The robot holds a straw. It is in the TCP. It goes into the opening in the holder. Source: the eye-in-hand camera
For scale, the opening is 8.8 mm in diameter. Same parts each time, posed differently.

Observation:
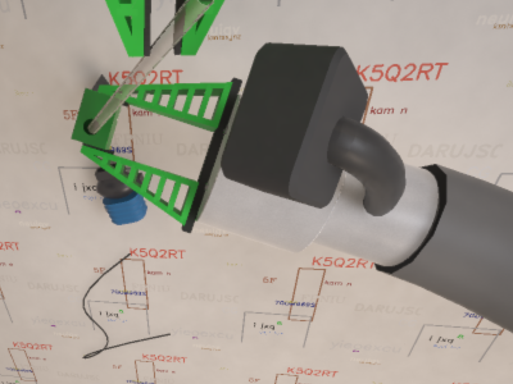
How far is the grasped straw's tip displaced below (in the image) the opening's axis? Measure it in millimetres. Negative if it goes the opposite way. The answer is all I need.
1.0
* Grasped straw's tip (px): (93,128)
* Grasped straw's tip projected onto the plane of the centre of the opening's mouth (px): (93,128)

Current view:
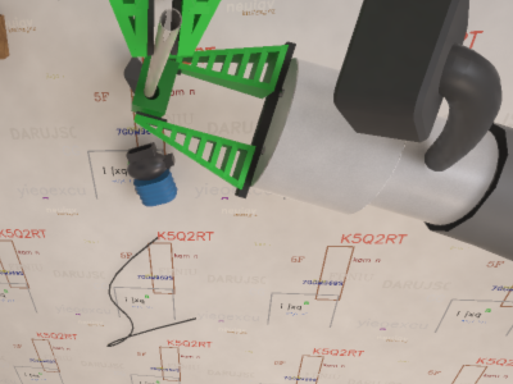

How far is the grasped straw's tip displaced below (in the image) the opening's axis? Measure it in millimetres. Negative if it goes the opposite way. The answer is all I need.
0.2
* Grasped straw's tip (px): (149,91)
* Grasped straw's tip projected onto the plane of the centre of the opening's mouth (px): (148,92)

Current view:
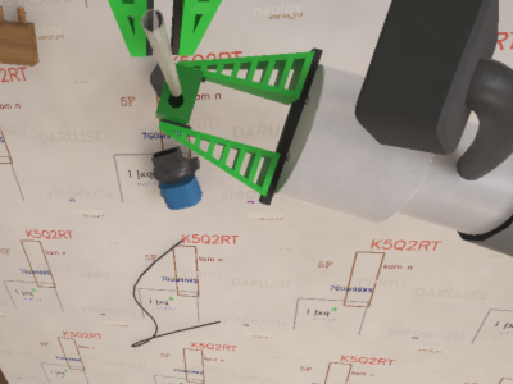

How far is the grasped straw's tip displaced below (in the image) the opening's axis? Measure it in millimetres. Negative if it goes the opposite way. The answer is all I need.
-4.2
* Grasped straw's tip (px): (176,91)
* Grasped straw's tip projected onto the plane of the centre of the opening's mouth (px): (175,92)

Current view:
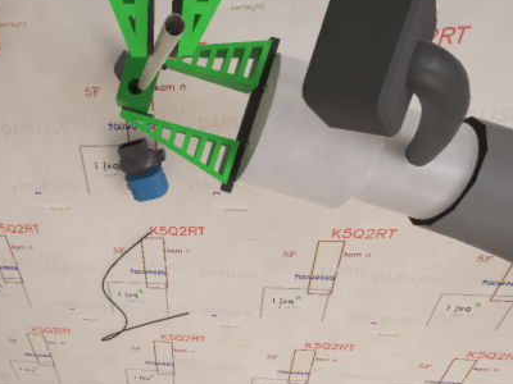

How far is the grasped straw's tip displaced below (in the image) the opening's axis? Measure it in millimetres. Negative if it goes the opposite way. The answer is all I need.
-0.6
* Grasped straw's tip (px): (143,84)
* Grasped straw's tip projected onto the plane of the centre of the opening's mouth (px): (142,85)

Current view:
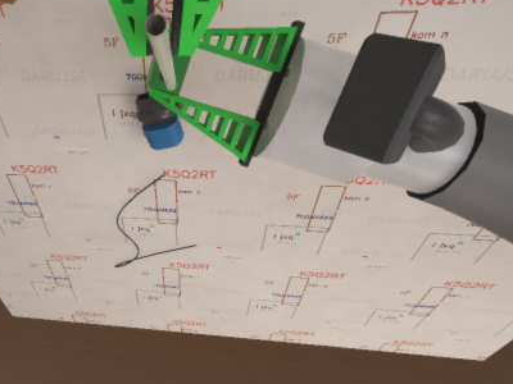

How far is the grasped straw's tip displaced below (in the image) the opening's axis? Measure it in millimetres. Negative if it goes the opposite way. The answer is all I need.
4.1
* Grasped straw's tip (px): (171,85)
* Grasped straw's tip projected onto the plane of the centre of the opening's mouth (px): (167,82)

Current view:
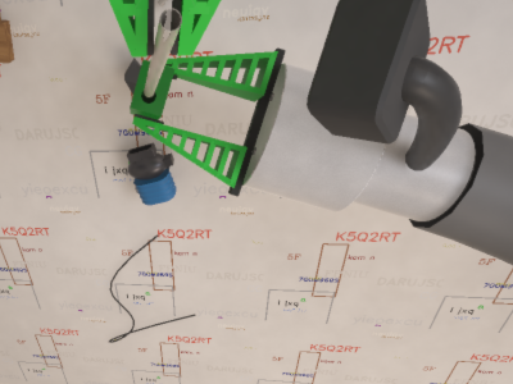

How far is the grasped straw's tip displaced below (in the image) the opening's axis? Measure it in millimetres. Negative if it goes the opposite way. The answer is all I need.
-0.1
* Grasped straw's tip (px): (149,91)
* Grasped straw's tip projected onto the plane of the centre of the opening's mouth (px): (147,95)

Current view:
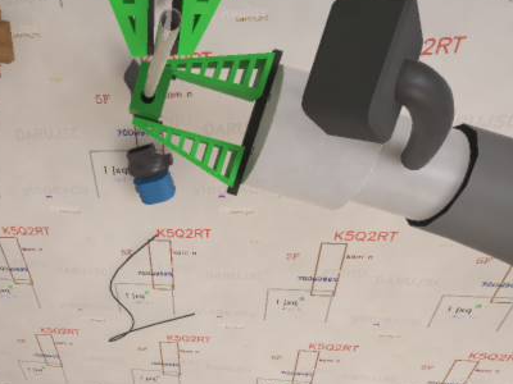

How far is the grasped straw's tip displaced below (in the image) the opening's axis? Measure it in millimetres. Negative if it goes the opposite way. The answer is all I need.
0.0
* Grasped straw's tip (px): (149,91)
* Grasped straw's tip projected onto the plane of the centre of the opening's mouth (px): (147,96)

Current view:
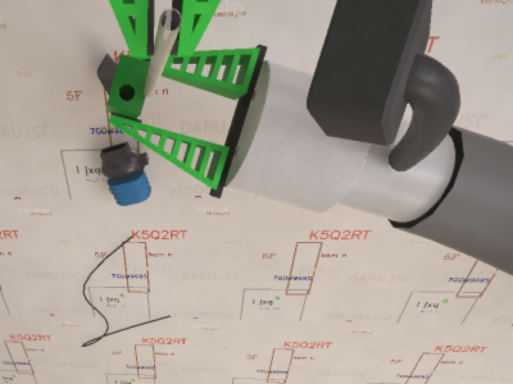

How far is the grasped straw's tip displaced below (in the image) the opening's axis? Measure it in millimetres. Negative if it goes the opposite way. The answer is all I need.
-0.3
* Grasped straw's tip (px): (149,91)
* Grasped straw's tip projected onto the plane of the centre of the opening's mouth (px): (148,92)
